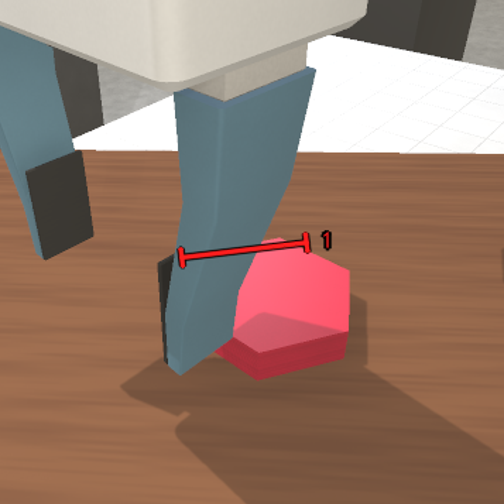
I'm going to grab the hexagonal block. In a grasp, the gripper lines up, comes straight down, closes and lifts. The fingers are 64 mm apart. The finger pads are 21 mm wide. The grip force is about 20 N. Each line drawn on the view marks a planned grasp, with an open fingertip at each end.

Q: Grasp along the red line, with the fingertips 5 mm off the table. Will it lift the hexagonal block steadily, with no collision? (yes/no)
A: no
